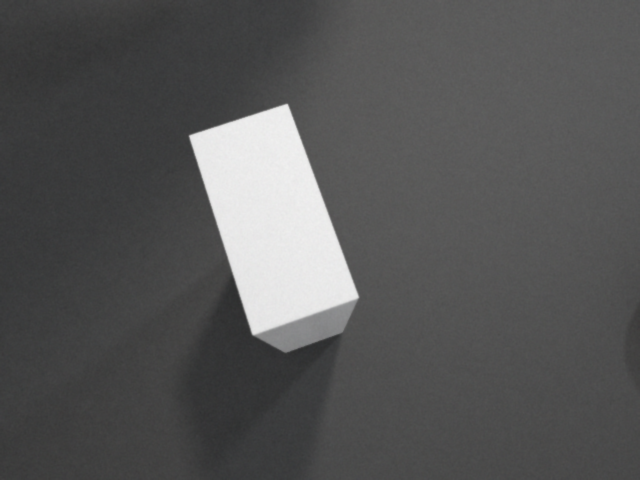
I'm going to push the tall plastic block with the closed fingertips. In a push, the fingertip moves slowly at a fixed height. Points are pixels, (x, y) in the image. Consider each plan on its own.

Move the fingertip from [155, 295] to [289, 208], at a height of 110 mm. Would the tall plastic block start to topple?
Yes.

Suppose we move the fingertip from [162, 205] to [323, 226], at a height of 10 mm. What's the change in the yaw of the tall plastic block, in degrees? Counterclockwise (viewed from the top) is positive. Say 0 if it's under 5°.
-45
